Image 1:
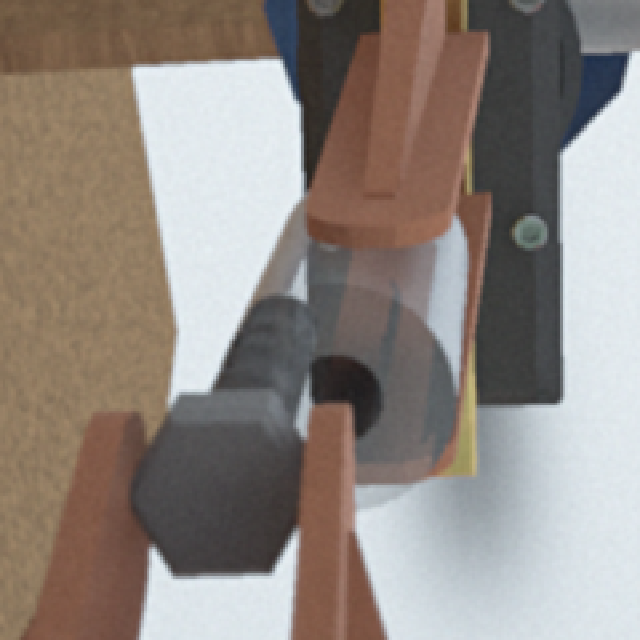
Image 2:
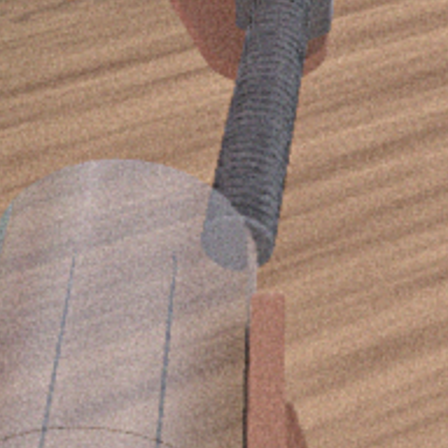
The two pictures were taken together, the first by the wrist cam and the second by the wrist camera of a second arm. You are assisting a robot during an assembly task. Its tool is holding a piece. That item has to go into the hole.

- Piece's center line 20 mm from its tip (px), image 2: (267, 86)
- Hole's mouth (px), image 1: (336, 399)

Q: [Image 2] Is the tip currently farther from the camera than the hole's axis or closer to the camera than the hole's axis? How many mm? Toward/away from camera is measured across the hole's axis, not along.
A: 3 mm farther
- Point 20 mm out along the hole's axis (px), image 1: (305, 516)
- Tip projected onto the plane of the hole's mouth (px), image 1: (290, 304)
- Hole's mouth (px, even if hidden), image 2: (124, 264)
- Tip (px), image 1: (280, 330)
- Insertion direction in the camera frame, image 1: [0.02, -0.15, 0.99]
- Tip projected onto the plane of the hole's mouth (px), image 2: (235, 298)
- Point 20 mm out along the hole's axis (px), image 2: (146, 102)
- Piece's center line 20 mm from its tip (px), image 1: (251, 407)

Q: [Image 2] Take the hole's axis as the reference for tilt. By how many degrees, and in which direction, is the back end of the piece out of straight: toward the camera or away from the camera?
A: 3.6°, toward the camera

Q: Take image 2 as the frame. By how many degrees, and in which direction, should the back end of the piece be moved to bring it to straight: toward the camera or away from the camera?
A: 3.6°, away from the camera

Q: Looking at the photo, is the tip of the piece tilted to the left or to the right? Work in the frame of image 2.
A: To the left.

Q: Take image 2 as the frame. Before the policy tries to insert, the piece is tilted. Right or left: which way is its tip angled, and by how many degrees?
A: Left, 6.1 degrees
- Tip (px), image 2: (237, 246)
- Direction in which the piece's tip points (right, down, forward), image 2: [-0.10, 0.53, -0.84]
